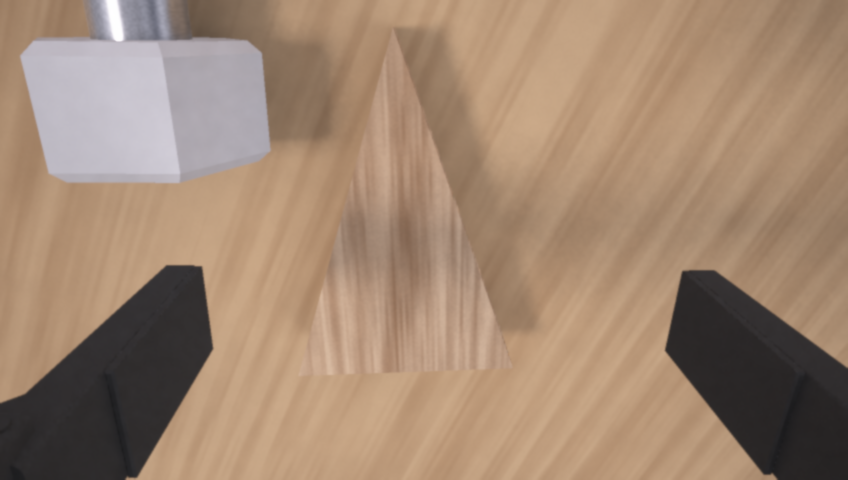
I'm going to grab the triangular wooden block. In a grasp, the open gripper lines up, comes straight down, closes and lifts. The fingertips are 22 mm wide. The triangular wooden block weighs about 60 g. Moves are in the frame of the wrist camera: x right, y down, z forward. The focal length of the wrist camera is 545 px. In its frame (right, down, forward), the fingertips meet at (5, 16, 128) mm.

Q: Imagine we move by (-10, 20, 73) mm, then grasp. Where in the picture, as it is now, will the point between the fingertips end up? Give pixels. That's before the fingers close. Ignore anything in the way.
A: (409, 338)

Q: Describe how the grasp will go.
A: It's held firmly, and lifts cleanly.
